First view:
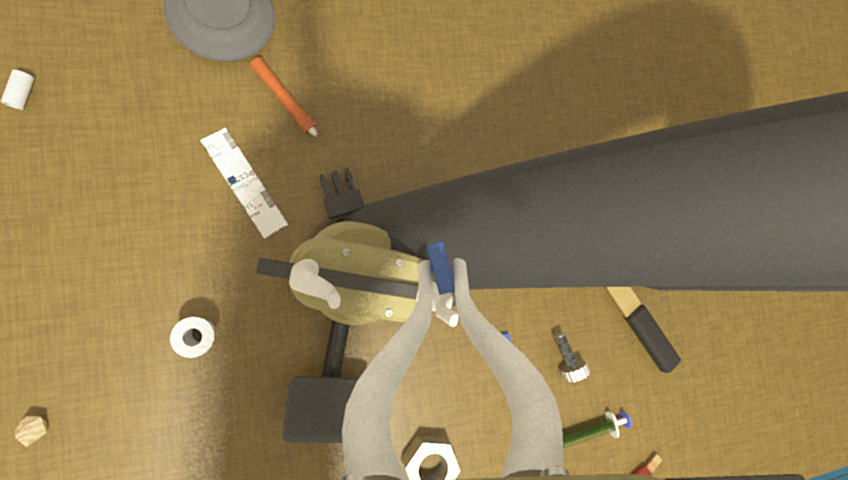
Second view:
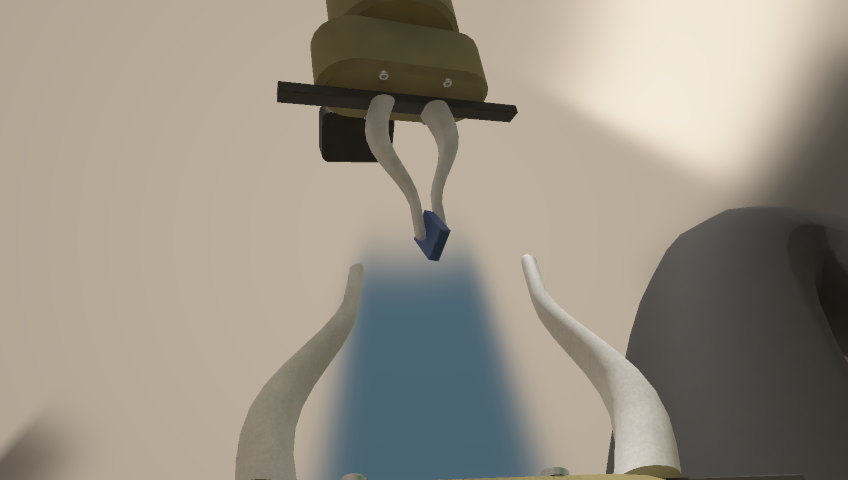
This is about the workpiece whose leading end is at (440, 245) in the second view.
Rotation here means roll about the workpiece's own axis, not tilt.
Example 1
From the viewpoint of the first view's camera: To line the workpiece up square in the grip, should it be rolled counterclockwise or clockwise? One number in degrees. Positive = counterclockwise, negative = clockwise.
-11

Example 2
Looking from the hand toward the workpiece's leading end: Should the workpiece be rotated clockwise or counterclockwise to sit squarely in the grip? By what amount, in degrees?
Clockwise, 11 deg
